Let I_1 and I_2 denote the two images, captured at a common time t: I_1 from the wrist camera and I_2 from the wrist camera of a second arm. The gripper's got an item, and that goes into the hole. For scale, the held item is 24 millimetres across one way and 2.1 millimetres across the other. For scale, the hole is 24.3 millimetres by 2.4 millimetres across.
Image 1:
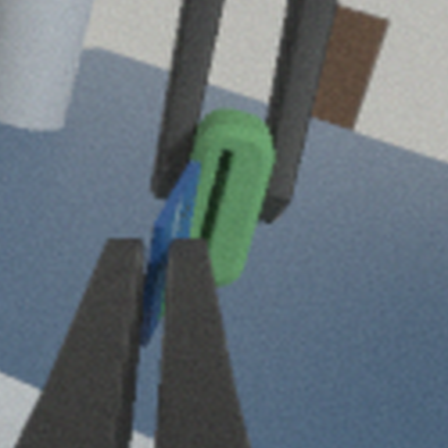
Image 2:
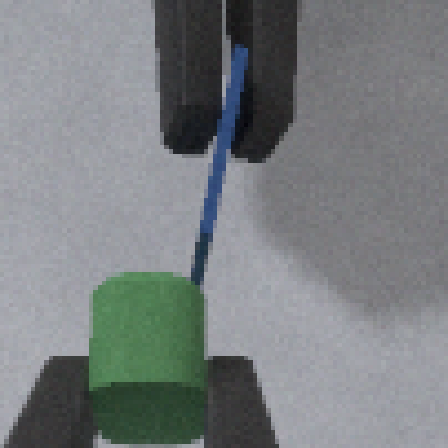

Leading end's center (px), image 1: (187, 217)
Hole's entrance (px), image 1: (212, 208)
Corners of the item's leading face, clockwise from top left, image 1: (191, 160), (201, 162), (183, 272), (173, 269)
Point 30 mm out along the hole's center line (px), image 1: (215, 261)
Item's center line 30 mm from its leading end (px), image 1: (152, 283)
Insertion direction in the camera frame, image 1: [0.02, -0.37, 0.93]
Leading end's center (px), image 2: (197, 272)
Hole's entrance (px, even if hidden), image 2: (163, 310)
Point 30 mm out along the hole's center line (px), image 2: (164, 123)
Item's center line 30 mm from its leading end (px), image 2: (230, 103)
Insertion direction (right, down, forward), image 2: [0.00, 0.96, -0.27]
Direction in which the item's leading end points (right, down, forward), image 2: [-0.17, 0.91, -0.37]
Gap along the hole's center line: 6.3 mm
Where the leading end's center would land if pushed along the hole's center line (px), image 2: (197, 312)
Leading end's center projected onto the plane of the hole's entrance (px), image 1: (187, 207)
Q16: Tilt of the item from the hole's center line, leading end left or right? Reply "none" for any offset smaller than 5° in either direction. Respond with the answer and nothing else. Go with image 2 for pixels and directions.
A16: Left
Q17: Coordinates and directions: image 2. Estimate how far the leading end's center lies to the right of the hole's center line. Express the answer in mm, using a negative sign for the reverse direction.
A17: 5.0
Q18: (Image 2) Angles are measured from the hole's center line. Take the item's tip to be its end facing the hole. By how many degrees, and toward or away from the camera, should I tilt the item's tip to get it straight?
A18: 7 degrees, away from the camera.
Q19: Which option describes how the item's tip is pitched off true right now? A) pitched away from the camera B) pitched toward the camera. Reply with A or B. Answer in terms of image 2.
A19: B
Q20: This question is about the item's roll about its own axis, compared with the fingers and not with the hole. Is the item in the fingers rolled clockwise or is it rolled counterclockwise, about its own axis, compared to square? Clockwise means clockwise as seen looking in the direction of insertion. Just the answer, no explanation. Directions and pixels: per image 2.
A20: Clockwise
